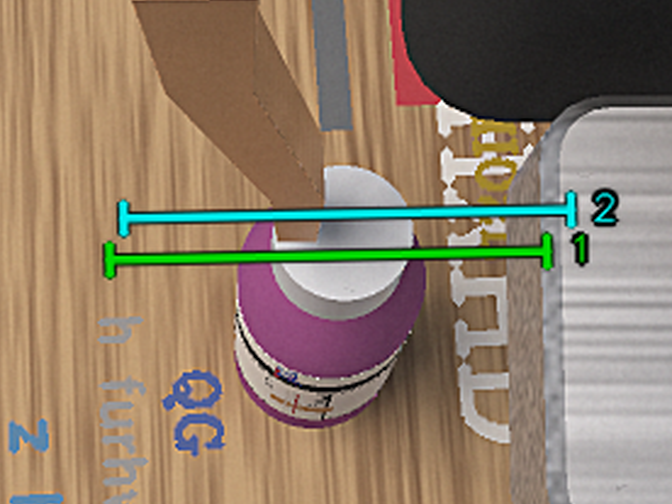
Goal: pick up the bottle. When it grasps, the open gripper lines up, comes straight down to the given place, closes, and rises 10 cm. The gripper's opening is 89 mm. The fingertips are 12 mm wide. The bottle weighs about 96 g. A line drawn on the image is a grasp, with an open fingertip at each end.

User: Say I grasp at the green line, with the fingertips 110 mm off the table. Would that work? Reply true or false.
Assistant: true
